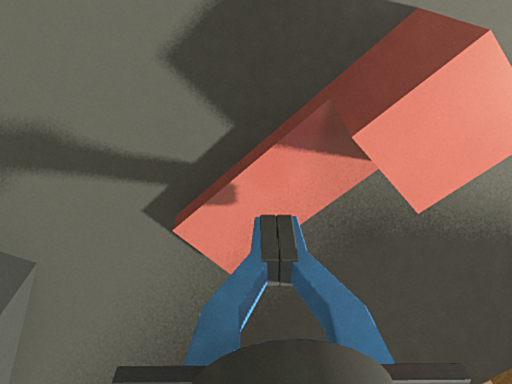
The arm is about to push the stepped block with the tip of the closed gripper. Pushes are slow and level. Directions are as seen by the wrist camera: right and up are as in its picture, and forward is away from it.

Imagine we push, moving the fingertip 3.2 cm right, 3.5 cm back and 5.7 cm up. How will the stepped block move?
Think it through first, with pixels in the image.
The push goes from (275, 226) to (361, 93).
In the image, it goes mostly up.
The center of mass is at (356, 142). Projected to the push's height, it's at (365, 157).
The push's line passes left of the center of mass.
Pushing up, left of the center of mass, turns it clockwise.
Answer: It slides, and turns clockwise by about 5° (seen from above).

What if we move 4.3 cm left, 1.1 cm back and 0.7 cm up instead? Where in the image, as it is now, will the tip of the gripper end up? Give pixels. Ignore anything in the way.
(183, 212)

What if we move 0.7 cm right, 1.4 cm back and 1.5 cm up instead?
(293, 196)

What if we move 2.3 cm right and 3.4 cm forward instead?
(312, 221)

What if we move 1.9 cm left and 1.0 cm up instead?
(237, 206)
